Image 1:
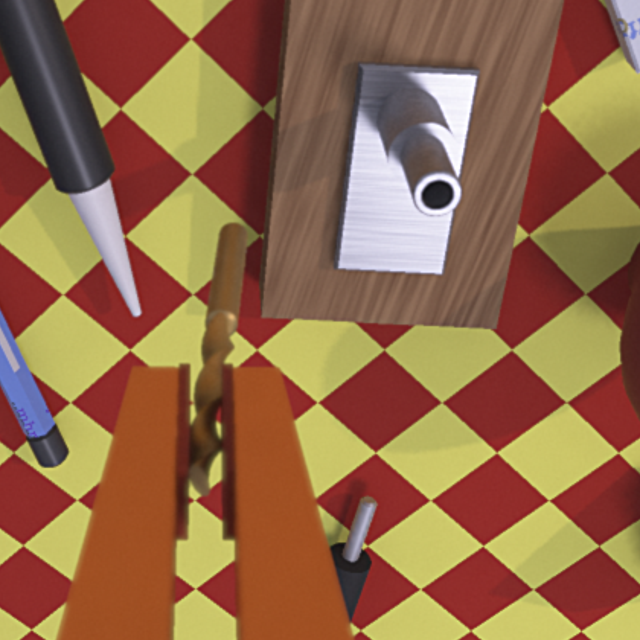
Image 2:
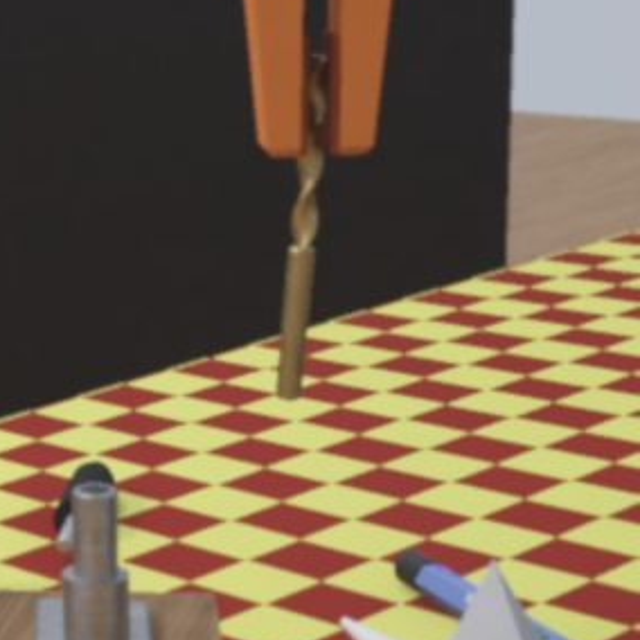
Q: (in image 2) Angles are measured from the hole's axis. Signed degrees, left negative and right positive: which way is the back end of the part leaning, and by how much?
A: +4°
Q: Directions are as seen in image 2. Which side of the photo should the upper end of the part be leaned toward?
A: The left.
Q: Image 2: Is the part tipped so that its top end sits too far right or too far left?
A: right
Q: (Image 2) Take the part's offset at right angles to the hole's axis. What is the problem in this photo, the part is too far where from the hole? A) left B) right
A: B
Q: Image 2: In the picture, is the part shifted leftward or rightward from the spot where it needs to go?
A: It's shifted rightward.
